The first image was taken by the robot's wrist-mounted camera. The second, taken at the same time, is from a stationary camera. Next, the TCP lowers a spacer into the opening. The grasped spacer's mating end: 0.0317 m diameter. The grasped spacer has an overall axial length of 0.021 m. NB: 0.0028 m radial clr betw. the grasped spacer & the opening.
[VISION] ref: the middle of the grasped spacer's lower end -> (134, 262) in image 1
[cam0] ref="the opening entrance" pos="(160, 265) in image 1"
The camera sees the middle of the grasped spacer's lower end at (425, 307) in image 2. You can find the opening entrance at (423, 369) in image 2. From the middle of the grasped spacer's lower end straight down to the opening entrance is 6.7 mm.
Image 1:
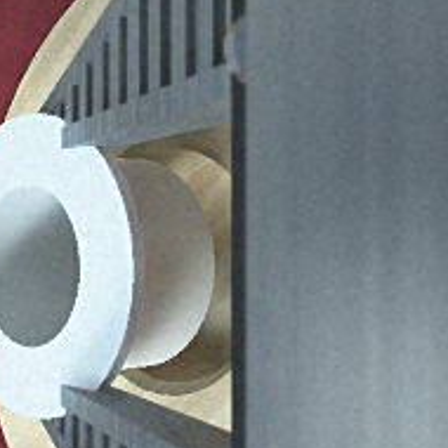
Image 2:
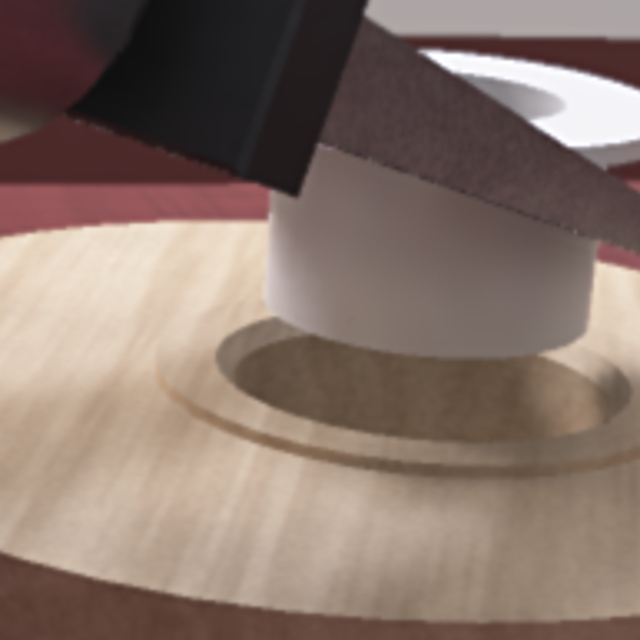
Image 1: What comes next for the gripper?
It's lined up and straight, so guide it straight in.
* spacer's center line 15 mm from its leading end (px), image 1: (59, 264)
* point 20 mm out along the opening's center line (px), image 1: (63, 268)
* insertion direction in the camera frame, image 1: [0.82, 0.00, 0.57]
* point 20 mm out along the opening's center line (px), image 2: (441, 171)
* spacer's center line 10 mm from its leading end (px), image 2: (435, 207)
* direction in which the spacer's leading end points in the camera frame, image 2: [-0.08, 0.95, 0.31]
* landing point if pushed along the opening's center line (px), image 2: (419, 373)
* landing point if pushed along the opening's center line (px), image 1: (165, 261)
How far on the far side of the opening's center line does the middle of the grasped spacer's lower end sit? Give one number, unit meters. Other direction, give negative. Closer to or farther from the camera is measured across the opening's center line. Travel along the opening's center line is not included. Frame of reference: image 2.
-0.0012
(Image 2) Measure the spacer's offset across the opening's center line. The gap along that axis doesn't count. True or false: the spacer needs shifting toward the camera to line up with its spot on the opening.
False
